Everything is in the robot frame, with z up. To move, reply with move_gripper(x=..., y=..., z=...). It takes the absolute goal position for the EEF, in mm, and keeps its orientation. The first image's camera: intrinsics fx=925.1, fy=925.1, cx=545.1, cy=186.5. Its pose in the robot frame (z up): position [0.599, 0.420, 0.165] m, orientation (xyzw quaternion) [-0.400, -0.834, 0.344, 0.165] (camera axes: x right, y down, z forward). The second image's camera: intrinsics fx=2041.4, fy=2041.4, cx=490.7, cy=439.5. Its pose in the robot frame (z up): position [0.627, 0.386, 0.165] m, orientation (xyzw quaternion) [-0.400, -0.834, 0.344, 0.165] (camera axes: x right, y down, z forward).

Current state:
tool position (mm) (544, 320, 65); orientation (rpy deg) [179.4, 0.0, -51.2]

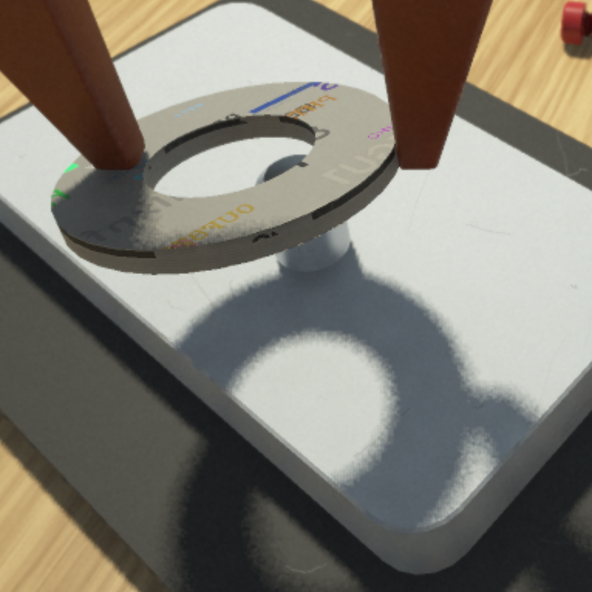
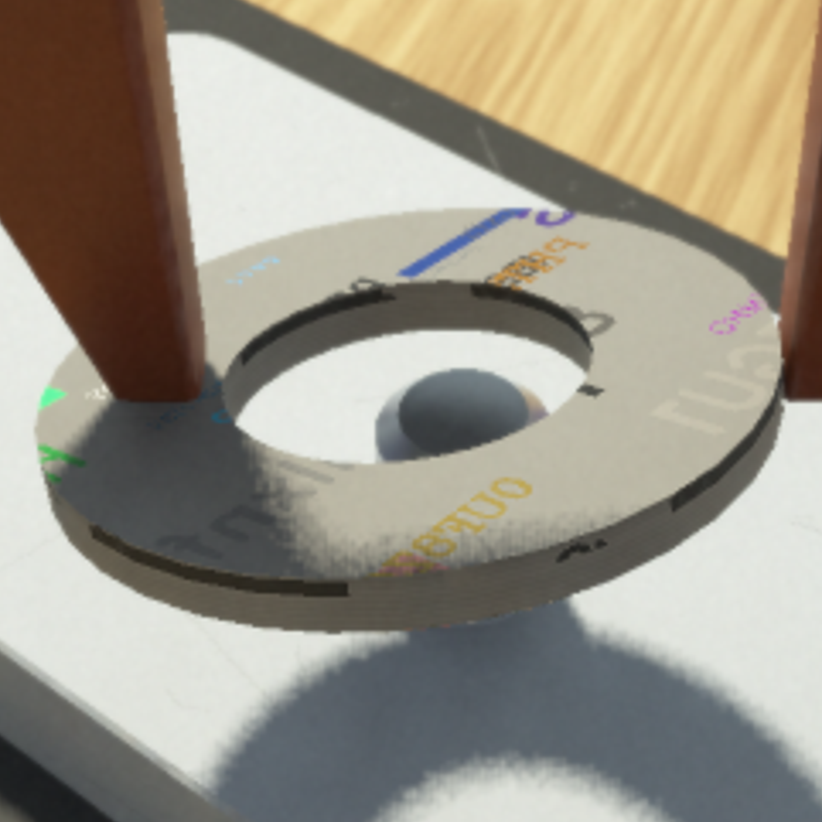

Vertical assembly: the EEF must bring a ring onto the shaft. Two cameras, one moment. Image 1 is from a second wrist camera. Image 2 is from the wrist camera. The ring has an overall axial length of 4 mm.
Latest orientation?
[179.4, 0.0, -51.2]

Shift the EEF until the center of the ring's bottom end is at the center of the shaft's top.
move_gripper(x=530, y=313, z=51)
